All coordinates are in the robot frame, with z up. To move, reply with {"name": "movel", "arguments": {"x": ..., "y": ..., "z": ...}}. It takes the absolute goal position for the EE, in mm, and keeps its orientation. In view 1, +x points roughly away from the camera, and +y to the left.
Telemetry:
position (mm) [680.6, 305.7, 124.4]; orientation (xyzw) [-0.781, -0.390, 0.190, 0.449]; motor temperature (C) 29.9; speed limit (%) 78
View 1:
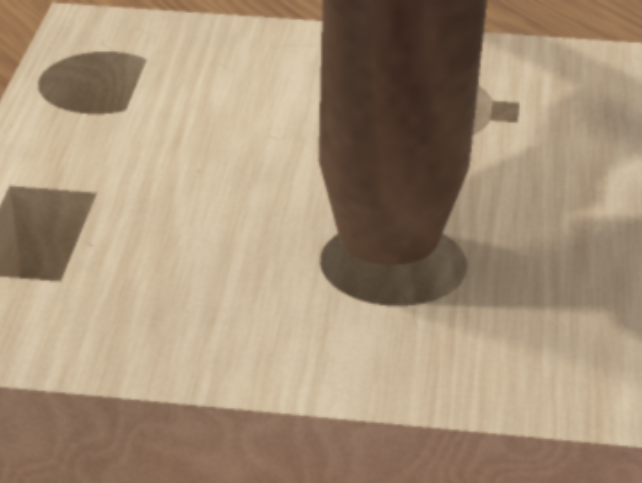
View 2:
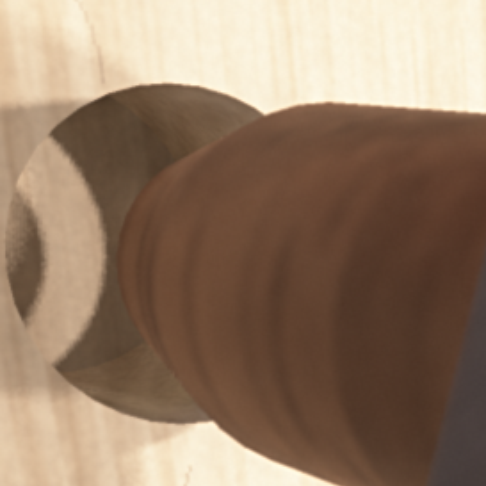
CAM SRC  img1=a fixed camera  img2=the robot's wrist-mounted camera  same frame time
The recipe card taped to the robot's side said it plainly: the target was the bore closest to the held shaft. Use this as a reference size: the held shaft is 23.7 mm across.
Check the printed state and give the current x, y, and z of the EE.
[680.6, 305.7, 124.4]
